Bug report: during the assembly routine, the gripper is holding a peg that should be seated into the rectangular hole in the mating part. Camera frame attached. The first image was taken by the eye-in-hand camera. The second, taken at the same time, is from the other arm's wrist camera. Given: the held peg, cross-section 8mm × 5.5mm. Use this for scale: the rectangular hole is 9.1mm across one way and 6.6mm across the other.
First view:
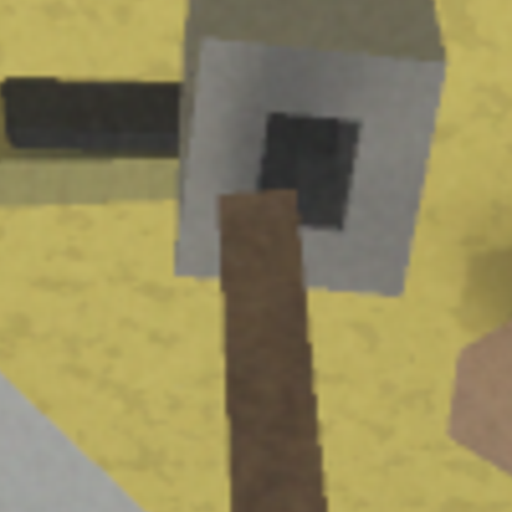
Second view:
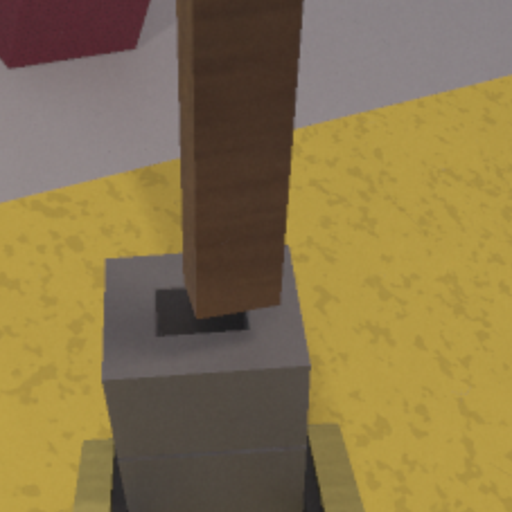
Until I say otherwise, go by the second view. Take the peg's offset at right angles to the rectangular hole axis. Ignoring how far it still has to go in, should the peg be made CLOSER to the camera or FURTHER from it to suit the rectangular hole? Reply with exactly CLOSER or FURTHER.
FURTHER
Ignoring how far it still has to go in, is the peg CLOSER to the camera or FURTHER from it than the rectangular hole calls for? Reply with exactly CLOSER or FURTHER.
CLOSER
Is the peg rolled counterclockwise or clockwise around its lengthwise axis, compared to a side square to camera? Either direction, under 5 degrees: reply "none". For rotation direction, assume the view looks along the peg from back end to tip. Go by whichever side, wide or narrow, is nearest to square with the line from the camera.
Counterclockwise
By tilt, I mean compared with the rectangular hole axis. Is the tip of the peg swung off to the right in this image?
No.
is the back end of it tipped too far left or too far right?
right
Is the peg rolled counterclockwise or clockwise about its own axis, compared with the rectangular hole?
Counterclockwise
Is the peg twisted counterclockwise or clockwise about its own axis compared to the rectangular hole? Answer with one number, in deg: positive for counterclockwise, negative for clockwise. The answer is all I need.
10
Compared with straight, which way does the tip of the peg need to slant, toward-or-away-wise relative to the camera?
Away from the camera
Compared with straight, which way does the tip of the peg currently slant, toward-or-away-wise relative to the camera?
Toward the camera
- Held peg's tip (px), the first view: (259, 236)
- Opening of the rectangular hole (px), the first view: (306, 173)
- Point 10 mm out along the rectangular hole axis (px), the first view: (311, 245)
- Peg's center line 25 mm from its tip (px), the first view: (275, 465)
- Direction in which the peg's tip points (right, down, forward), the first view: [-0.02, -0.59, 0.81]
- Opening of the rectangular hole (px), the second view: (200, 308)
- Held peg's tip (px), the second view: (231, 294)
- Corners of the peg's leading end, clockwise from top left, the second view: (183, 282), (263, 269), (280, 306), (196, 320)
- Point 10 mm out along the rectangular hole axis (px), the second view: (195, 232)
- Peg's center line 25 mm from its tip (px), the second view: (236, 48)
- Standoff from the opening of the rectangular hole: 4.7 mm
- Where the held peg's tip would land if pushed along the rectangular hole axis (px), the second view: (232, 328)
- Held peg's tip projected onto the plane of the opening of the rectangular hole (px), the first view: (258, 203)
